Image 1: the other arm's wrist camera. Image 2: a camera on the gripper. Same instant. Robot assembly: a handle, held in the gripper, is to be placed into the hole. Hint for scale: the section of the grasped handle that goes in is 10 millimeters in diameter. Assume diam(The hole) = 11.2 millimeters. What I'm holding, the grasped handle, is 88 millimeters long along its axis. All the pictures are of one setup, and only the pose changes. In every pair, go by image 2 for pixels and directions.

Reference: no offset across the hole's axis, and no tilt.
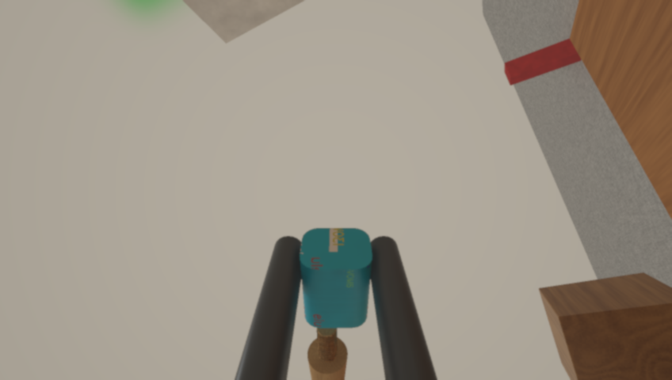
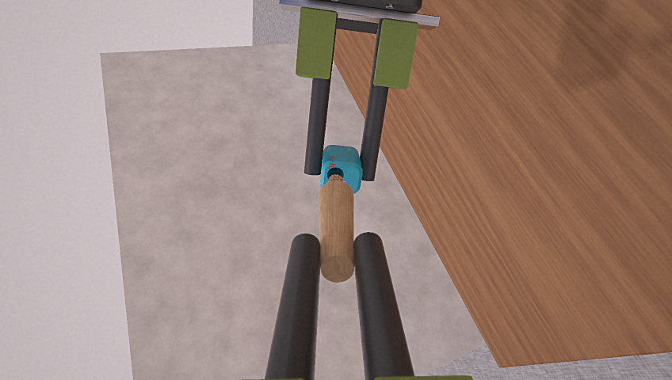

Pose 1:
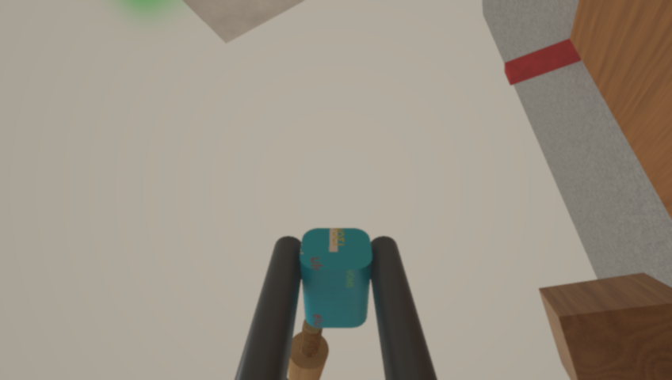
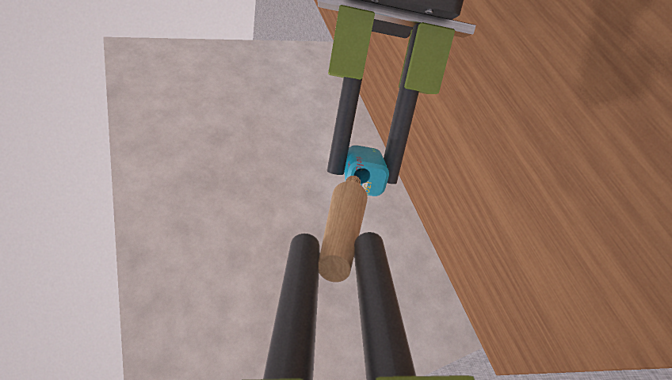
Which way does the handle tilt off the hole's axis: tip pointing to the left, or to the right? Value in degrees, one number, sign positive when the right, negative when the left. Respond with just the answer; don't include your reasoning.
8
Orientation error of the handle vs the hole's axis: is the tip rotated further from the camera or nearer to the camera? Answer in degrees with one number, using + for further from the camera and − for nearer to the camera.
2
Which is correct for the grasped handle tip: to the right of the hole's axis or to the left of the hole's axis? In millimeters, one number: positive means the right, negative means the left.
-6.5

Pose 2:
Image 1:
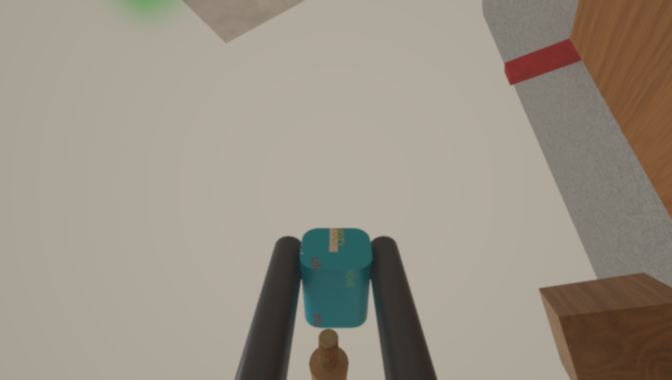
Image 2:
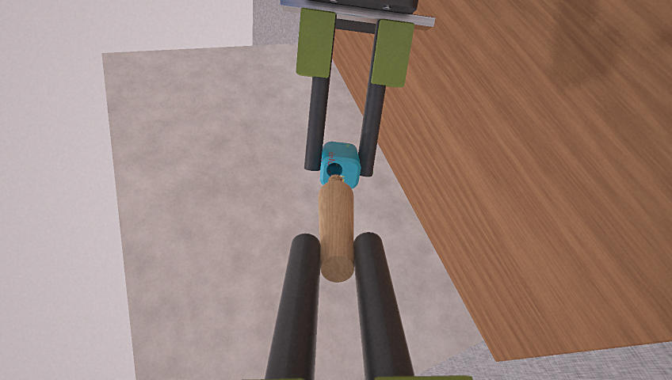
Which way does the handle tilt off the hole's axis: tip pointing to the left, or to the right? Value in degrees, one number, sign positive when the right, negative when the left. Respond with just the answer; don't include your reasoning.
0
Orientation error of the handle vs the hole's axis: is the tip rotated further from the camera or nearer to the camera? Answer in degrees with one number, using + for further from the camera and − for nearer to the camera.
0
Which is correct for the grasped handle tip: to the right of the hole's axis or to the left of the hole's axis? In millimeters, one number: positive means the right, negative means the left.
0.6
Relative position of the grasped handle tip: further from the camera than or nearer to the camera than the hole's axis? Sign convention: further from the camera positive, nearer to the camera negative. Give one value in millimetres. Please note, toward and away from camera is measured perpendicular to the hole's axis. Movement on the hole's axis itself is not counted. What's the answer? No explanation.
0.0
